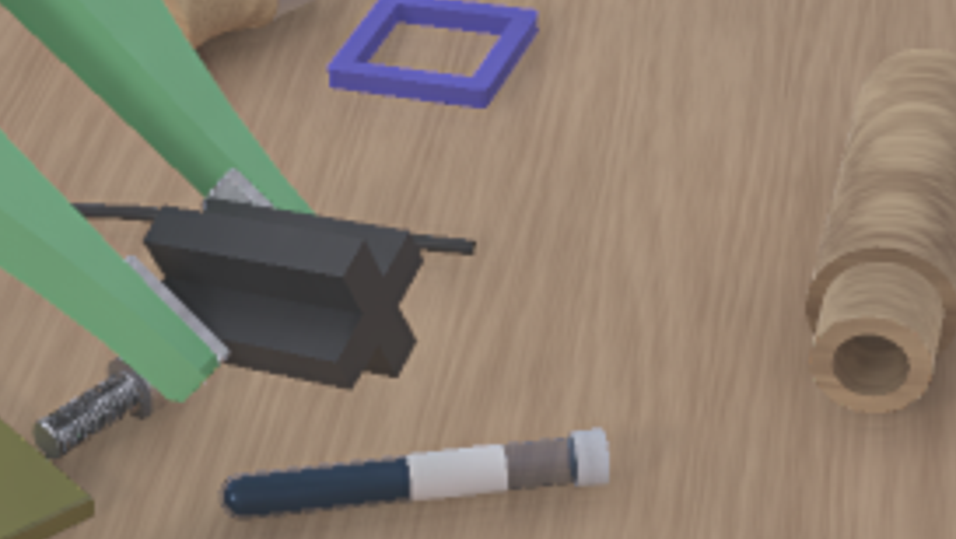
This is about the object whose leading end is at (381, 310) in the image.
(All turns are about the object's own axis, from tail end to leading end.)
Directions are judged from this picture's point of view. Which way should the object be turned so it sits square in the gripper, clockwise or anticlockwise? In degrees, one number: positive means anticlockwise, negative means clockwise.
-21
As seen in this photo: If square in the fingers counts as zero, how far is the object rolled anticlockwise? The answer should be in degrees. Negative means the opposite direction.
21
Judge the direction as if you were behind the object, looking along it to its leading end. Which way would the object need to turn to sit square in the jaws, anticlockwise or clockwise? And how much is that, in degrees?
anticlockwise, 21°
